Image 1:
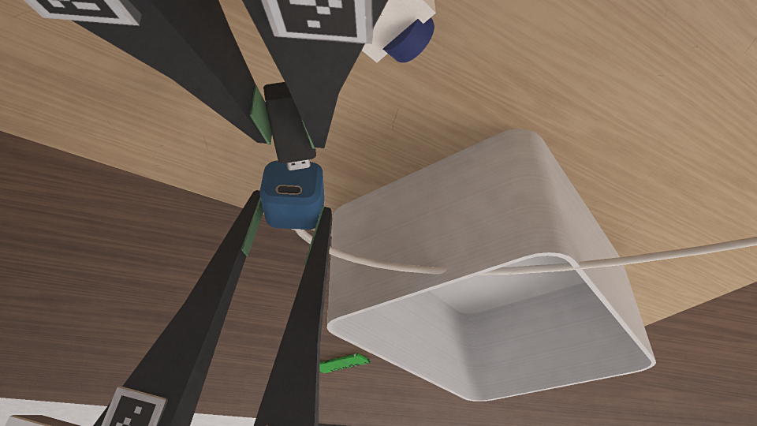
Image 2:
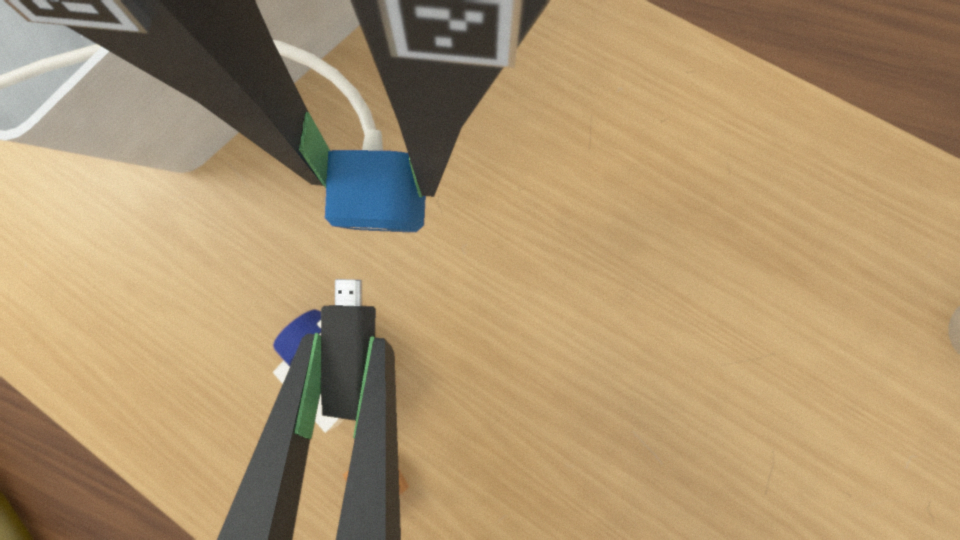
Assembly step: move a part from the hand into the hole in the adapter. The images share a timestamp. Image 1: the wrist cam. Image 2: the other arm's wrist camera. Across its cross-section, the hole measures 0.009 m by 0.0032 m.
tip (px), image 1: (299, 166)
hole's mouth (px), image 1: (288, 189)
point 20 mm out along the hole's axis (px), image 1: (283, 155)
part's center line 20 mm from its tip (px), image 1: (291, 127)
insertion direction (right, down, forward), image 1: [-0.05, 0.57, 0.82]
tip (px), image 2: (348, 279)
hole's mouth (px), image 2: (368, 228)
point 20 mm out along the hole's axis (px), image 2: (364, 304)
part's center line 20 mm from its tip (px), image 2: (348, 355)
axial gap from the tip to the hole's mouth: 13.7 mm
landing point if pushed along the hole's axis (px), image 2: (351, 227)
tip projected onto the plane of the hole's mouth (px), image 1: (301, 189)
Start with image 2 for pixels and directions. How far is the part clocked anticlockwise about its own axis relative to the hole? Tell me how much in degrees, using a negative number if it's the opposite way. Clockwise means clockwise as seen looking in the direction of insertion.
14
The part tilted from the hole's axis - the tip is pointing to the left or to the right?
left
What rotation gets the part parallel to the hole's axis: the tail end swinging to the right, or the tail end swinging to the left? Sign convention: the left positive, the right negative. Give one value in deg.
3
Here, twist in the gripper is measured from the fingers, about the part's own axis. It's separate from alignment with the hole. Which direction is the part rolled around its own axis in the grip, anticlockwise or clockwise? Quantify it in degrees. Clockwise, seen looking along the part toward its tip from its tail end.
17 degrees anticlockwise
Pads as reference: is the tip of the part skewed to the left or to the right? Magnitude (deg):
2 degrees left
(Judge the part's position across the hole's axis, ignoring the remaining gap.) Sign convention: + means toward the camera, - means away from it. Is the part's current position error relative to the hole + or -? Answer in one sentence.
The error is -.
